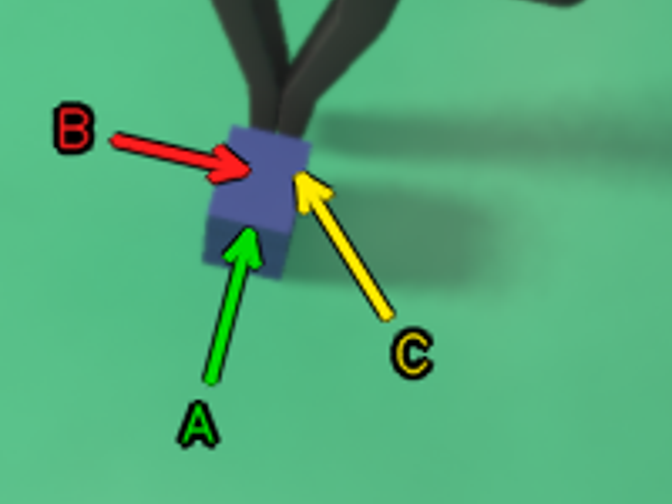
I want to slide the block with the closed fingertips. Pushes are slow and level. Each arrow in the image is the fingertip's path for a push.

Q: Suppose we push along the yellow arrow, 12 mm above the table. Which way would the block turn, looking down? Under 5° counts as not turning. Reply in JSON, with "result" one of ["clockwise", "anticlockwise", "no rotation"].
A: {"result": "anticlockwise"}
